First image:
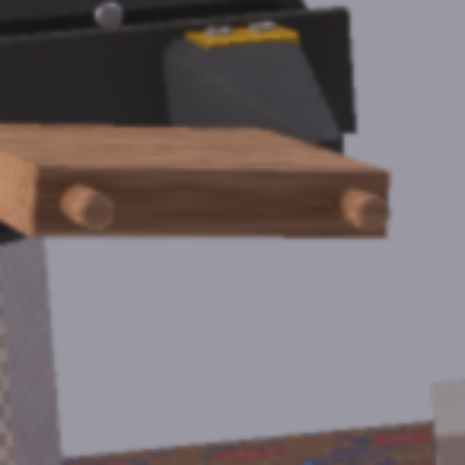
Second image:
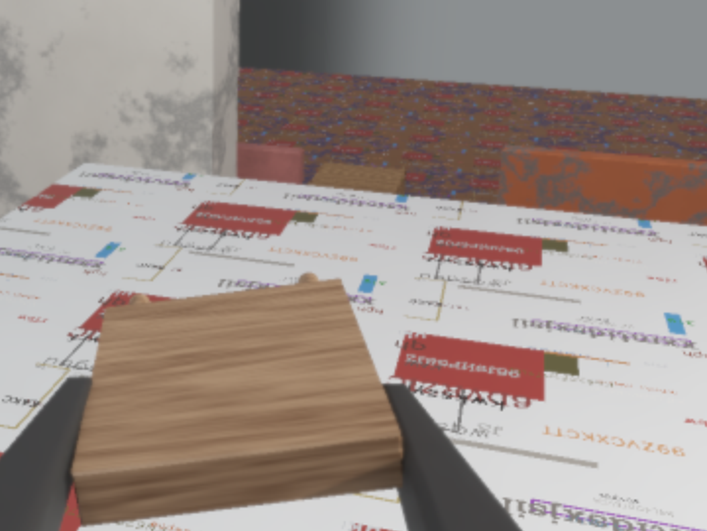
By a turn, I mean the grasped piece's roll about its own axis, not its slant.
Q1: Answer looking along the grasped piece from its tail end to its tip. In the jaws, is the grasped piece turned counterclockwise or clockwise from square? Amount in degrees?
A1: counterclockwise, 8°
